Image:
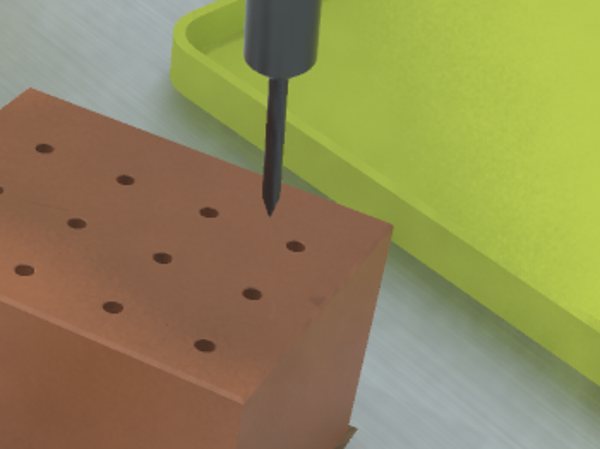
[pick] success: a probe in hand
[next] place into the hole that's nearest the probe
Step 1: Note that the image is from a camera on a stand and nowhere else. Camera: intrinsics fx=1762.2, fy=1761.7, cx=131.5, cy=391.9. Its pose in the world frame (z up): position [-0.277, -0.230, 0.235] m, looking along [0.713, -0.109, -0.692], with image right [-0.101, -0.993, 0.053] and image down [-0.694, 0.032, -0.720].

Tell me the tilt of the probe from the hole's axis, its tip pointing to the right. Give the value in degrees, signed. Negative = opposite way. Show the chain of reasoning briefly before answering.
Tip at (269, 215)
30 mm back along its center line: (281, 38)
If it were straight, that would be at (303, 17)
The difference has a component of 18.5 px to the left
At about 8.06 px/mm, that's 18.5 / 8.06 = 2.3 mm
Its back end leans asin(2.3 / 30) = 4° that way, so its tip points to the right
Answer: 4
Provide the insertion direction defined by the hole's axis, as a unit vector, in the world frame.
[-0.07, 0.05, -1.00]
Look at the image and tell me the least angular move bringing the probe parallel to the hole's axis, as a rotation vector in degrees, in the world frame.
[7, 9, 0]
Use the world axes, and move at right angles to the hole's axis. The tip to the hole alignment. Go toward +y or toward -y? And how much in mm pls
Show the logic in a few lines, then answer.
Move to the right ≈ -0.6 mm, along [-0.26, -0.97, -0.03]
Move away from the viewer ≈ -0.2 mm, along [0.96, -0.26, -0.08]
y: -0.6 × -0.97 + -0.2 × -0.26 = 0.6 mm
Answer: +y, 0.6 mm
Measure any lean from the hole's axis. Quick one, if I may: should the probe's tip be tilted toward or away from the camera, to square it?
Toward
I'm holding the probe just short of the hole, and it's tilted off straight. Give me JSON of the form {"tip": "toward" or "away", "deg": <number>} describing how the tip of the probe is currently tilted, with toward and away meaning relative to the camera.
{"tip": "away", "deg": 10}
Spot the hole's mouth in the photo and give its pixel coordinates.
(252, 293)
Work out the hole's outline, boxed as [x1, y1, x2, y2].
[242, 287, 262, 299]
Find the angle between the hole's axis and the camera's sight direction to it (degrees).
54°
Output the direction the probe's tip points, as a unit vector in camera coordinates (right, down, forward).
[0.01, 0.65, 0.76]
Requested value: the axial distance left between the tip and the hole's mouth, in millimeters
13.2 mm
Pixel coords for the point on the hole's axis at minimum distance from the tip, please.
(265, 216)
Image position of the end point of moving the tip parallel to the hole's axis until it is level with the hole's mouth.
(256, 293)
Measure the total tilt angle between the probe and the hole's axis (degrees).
11°
